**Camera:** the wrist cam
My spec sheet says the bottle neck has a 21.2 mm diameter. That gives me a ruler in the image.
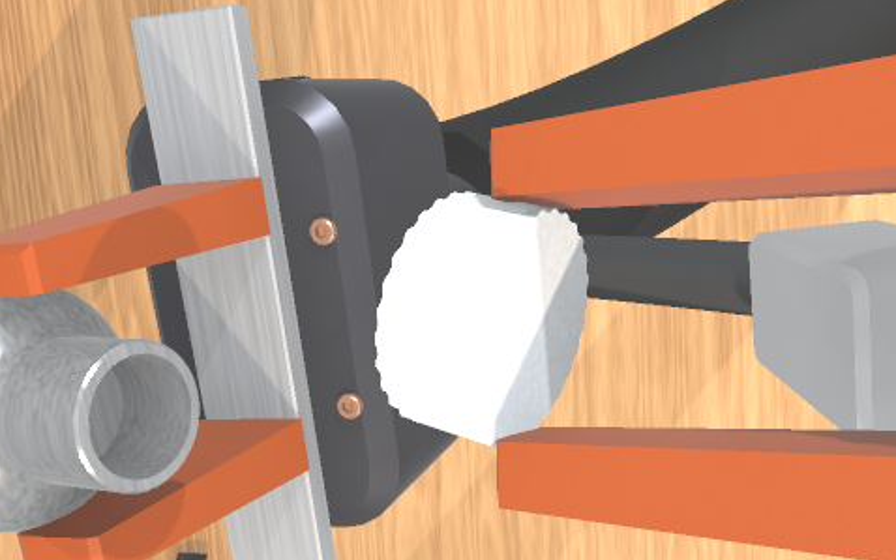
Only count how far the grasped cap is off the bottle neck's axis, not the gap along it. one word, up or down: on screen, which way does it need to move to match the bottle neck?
down
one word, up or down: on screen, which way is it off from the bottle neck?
up
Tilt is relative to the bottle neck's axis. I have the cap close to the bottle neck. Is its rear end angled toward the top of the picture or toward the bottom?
Bottom
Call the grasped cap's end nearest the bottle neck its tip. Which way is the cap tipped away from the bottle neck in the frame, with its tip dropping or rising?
rising
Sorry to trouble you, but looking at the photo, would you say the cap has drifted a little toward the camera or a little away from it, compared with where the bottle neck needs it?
toward
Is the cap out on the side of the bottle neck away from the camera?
No
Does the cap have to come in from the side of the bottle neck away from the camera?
No
